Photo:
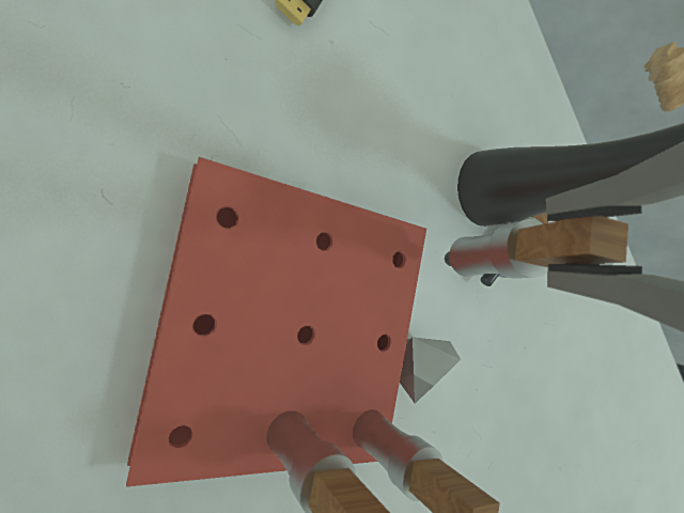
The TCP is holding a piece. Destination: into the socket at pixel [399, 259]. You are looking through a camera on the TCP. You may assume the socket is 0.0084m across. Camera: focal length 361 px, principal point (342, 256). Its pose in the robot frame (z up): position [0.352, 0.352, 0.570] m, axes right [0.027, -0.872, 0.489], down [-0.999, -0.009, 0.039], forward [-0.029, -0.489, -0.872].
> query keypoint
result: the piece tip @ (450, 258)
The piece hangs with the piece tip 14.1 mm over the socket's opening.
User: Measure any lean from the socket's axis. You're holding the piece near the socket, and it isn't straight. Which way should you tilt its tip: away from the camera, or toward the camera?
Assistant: toward
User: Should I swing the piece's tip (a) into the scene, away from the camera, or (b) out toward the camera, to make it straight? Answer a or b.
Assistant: b
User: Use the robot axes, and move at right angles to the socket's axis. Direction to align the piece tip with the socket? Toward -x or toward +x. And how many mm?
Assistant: -x, 1.3 mm
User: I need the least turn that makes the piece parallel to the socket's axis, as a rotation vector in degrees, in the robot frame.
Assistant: [14, -7, 0]
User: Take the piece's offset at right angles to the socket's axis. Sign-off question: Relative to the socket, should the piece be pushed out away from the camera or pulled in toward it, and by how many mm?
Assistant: In toward the camera, 21.4 mm
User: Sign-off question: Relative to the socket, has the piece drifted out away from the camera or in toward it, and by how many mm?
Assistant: Out away from the camera, 21.4 mm
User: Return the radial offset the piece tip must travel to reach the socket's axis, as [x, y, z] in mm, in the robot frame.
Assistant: [-1.3, 21.5, 0.0]
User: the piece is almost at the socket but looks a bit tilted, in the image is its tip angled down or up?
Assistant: its tip is angled down.
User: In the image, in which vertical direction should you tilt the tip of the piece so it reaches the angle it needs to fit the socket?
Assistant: Up
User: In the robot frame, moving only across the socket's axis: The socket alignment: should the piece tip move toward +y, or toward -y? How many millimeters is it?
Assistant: +y, 21.5 mm
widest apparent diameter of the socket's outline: 16 px
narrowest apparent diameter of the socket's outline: 13 px
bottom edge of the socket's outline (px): (399, 267)
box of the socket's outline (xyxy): [393, 251, 405, 267]
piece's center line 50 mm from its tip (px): (523, 249)
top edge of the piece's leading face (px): (450, 251)
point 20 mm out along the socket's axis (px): (426, 261)
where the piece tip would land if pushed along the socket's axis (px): (431, 257)
